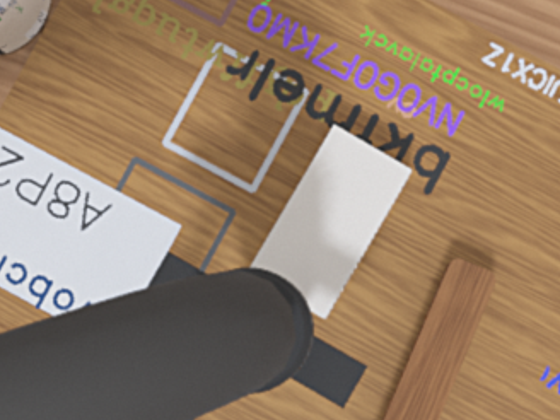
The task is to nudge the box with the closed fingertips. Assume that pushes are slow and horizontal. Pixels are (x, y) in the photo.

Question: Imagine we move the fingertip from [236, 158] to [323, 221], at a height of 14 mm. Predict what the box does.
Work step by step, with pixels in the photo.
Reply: In the photo, it goes mostly right.
The center of mass is at [330, 223].
The push's line passes through the center of mass.
Pushing right, through the center of mass, slides it with almost no turn.
Answer: It slides along with almost no turn.
